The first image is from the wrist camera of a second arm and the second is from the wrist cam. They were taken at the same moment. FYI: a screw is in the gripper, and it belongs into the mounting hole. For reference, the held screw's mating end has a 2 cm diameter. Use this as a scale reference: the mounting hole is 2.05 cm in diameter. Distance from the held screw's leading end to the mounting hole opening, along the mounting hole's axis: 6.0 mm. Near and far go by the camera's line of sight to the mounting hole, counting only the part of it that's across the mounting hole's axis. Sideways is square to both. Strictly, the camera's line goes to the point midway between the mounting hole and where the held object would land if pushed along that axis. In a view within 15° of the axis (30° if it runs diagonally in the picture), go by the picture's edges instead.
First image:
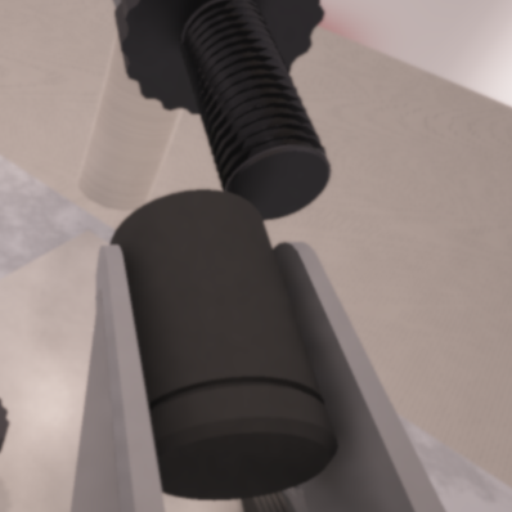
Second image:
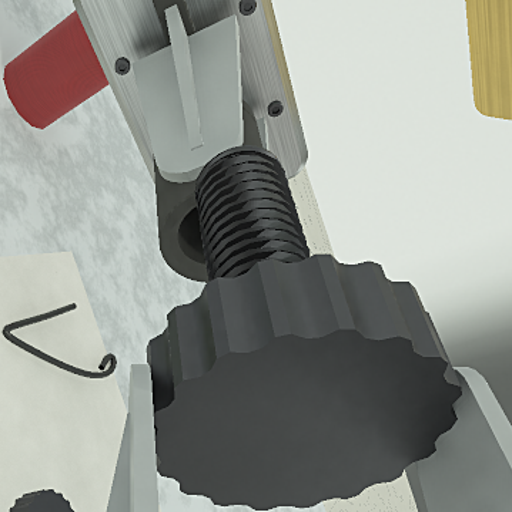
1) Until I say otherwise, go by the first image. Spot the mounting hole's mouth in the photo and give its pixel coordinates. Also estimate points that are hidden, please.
x=184, y=244
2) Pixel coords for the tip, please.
x=277, y=187
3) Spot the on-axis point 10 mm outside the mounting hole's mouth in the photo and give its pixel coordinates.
x=176, y=208
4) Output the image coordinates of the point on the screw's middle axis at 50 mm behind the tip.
x=224, y=42
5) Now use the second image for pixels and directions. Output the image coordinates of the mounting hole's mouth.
x=219, y=237
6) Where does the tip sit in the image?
x=238, y=183
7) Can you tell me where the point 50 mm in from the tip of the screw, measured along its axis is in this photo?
x=276, y=345
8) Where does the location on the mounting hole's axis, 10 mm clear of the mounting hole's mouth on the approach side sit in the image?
x=223, y=263
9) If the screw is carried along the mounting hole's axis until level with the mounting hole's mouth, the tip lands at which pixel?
x=235, y=168
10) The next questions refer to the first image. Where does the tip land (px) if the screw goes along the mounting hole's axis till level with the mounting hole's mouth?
x=286, y=209
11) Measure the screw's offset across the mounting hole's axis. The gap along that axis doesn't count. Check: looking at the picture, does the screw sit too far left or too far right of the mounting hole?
Too far right
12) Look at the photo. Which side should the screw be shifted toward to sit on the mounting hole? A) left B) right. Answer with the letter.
A
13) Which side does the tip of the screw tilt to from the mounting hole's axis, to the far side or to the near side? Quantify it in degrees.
far side, 1°
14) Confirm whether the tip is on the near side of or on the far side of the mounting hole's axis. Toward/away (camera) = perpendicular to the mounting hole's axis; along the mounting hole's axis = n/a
near side
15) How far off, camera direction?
1.1 mm too close to the camera.
